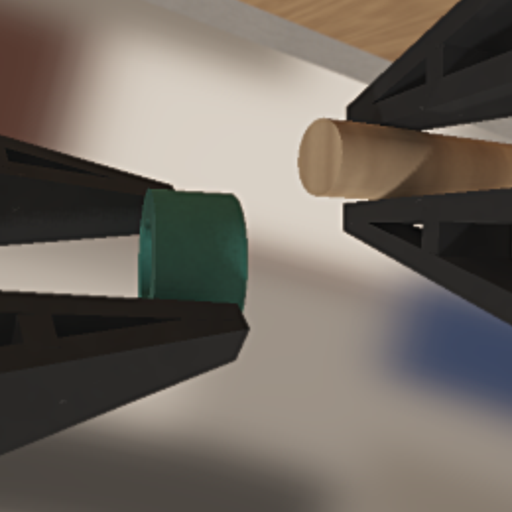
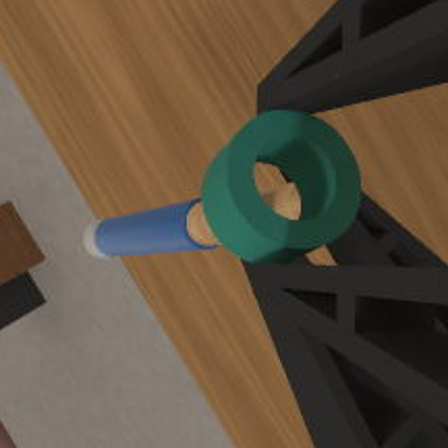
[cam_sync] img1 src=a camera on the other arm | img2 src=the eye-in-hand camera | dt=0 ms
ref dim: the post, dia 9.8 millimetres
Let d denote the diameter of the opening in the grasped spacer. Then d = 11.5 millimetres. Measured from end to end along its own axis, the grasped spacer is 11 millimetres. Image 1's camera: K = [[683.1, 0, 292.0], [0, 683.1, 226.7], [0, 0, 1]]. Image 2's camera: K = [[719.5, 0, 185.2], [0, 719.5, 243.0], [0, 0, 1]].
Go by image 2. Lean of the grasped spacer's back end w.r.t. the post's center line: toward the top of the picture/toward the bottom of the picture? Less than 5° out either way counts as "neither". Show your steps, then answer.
Leading end at [263, 201]
10 mm back along its center line: [293, 179]
If it were straight, that would be at [303, 194]
The difference has a component of 16.3 px toward the top of the picture
At about 7.7 px/mm, that's 16.3 / 7.7 = 2.1 mm
Its back end leans asin(2.1 / 10) = 12° that way, so its leading end points toward the bottom of the picture
Answer: up

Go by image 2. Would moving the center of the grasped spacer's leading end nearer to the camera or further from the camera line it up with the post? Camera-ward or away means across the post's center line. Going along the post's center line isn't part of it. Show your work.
Image 2: leading end at [263, 201], post at [331, 204]
Image 1: leading end at [230, 265], post at [318, 157]
Let g be the gap along the axis, d the offset away from image 2's camera, and s the offset downward in image 2
s ≈ -2.2 mm
In image 2 it looks -9.3 mm out along the axis: 0.59 g + 0.8 d + 0.01 s = -9.3
In image 1 it looks 10.0 mm out along the axis: 0.83 g - 0.18 d - 0.53 s = 10.0
Solving: g = 7.0 mm, d = -16.8 mm
Answer: further

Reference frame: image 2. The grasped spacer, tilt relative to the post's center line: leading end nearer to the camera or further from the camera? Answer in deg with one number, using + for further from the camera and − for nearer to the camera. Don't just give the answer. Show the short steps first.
Leading end at [263, 201]
10 mm back along its center line: [293, 179]
If it were straight, that would be at [303, 194]
The difference has a component of 6.4 px nearer to the camera
At about 6.45 px/mm, that's 6.4 / 6.45 = 1.0 mm
Its back end leans asin(1.0 / 10) = 6° that way, so its leading end points further from the camera
Answer: 6
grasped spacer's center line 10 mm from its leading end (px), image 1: [152, 264]
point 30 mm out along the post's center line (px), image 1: [72, 131]
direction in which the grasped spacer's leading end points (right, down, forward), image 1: [0.95, 0.04, 0.32]
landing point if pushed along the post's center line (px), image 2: [239, 205]
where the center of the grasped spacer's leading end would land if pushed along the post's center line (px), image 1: [276, 265]
